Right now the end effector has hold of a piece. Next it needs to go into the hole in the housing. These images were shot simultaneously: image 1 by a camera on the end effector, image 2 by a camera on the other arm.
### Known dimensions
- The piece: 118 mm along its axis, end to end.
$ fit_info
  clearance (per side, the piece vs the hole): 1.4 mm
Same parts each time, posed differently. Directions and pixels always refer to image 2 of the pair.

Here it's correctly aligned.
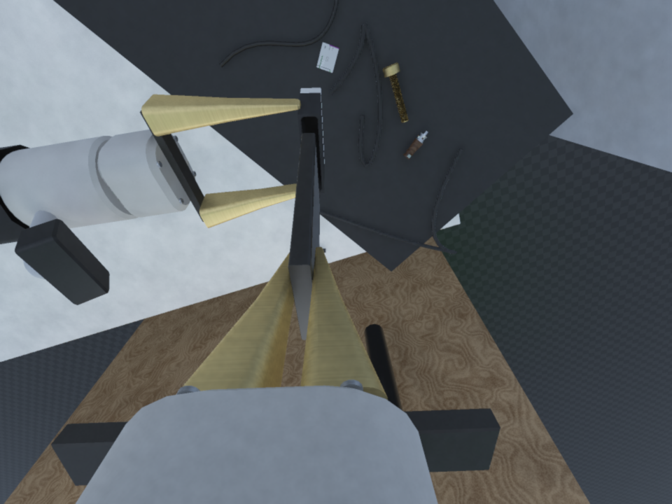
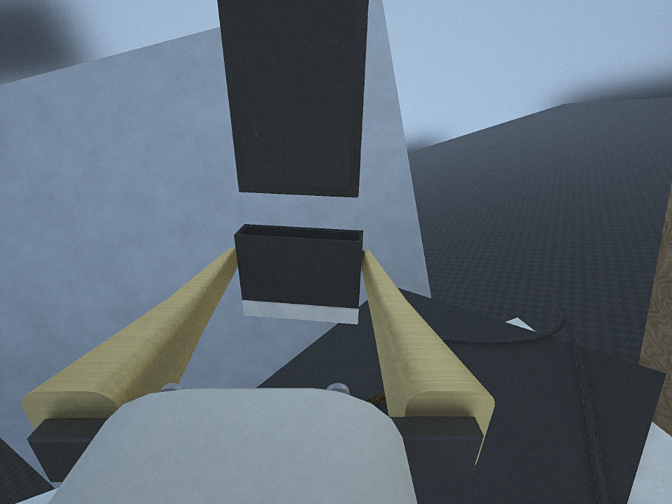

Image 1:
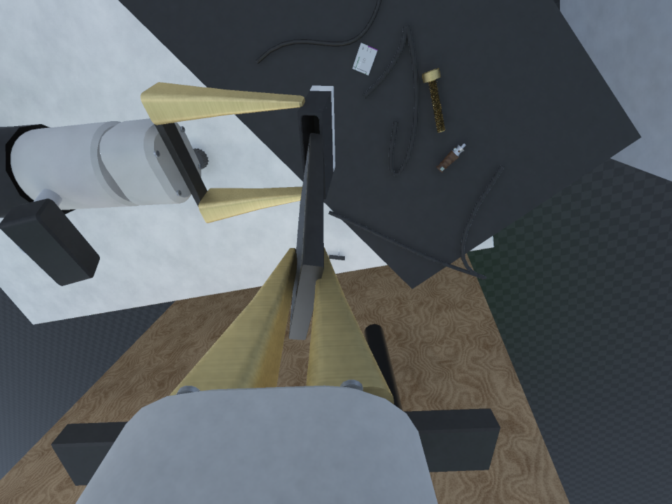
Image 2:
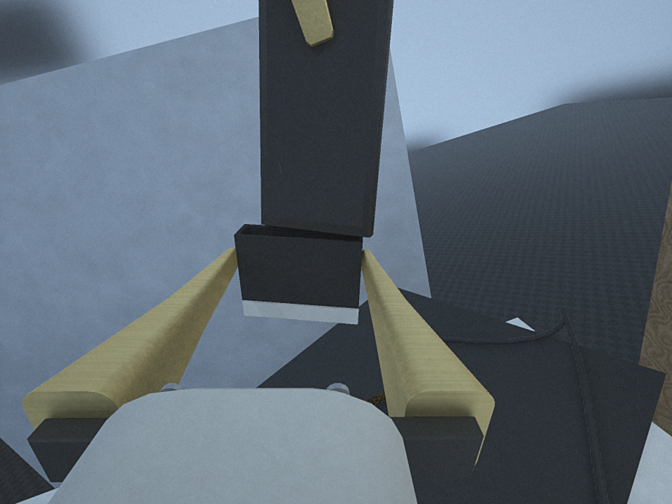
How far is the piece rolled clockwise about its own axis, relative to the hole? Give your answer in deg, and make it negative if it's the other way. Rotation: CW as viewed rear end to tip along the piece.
+12
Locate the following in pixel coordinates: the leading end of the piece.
[315, 229]
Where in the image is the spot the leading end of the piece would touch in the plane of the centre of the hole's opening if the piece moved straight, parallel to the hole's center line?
[315, 234]
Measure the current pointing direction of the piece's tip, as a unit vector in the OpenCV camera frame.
[-0.05, 0.96, 0.28]
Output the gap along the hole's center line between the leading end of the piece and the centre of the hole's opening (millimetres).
3.1 mm

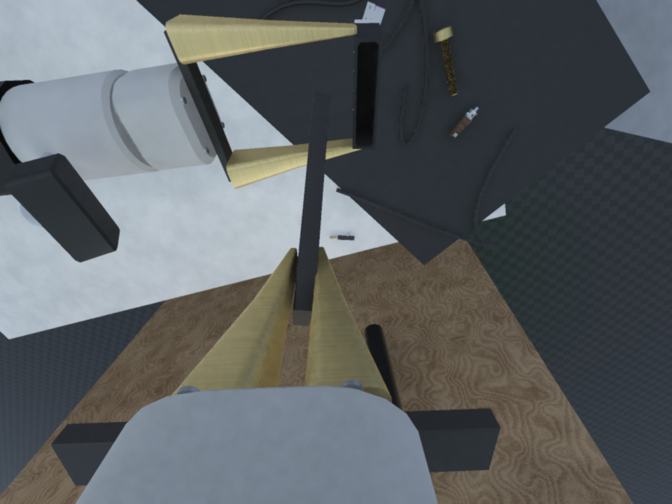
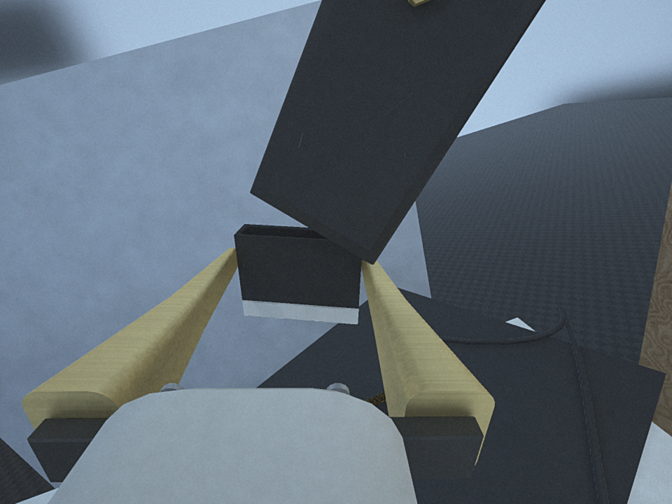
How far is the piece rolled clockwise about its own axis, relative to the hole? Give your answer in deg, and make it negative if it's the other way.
+10
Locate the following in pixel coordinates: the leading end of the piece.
[313, 225]
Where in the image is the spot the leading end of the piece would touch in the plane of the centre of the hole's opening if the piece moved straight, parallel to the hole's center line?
[314, 259]
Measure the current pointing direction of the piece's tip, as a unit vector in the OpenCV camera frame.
[-0.44, 0.78, 0.45]
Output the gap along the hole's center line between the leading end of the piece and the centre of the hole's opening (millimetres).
16.1 mm

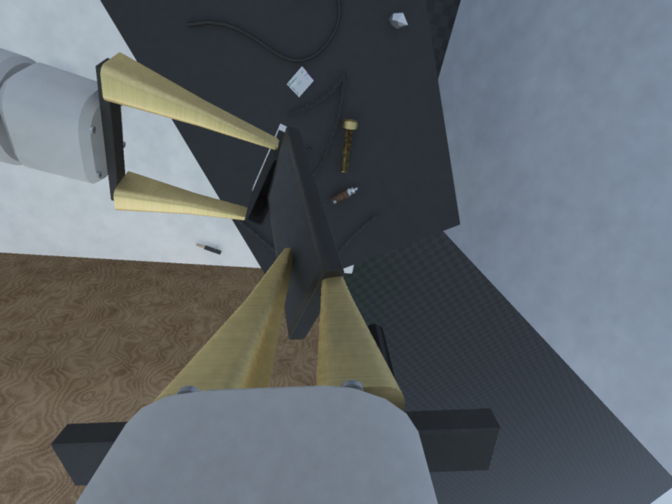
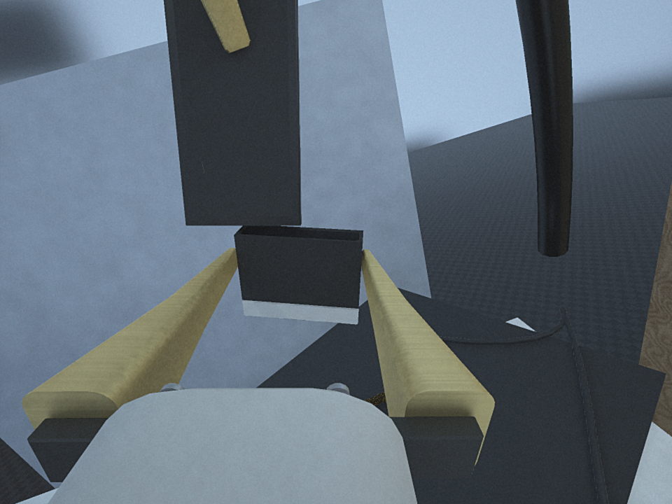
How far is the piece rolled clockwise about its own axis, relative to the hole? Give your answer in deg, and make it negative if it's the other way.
-8
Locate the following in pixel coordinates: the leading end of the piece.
[245, 224]
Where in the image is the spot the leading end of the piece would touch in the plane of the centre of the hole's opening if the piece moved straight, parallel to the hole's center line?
[245, 229]
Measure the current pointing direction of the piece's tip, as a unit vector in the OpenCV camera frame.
[-0.01, 0.97, 0.23]
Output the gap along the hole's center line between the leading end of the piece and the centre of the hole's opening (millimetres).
2.8 mm
